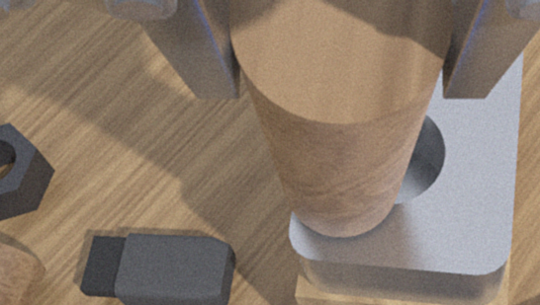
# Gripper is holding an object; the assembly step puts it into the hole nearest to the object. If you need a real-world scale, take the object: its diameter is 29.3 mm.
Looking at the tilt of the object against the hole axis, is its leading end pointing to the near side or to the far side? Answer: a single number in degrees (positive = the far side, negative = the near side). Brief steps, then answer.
If it were straight, the object would be seen about 27° from end-on
It's seen about 13° from end-on
Its tail end leans 27 - 13 = 14° to the near side, so its leading end points to the far side
Final answer: +14
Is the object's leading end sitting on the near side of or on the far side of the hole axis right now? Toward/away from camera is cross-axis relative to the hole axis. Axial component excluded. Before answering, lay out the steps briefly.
Leading end at [341, 180], hole at [387, 152]
Gap along the axis ≈ 5.4 mm
Pushed straight in, it lands at [343, 189]
Its miss has a component of 27.5 px to the near side
Scale that way ≈ 3.43 px/mm
Offset = 27.5 / 3.43 = 8.0 mm
Final answer: near side
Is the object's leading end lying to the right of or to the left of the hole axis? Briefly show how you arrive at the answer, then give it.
Leading end at [341, 180], hole at [387, 152]
Gap along the axis ≈ 5.4 mm
Pushed straight in, it lands at [343, 189]
Its miss has a component of 50.4 px left
Scale that way ≈ 3.84 px/mm
Offset = 50.4 / 3.84 = 13.1 mm
Final answer: left
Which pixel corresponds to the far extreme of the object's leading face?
[332, 125]
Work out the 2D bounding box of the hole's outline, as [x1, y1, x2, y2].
[331, 103, 445, 204]
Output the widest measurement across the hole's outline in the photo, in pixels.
114 px
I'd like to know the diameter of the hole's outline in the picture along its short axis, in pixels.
100 px
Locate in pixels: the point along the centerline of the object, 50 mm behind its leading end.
[341, 121]
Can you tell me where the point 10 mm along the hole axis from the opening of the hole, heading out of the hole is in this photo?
[385, 133]
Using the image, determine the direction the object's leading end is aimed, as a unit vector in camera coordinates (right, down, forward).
[0.00, 0.15, 0.99]
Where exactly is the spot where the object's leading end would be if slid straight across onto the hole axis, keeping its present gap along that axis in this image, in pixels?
[386, 142]
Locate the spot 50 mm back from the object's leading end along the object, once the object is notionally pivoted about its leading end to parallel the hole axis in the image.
[311, 68]
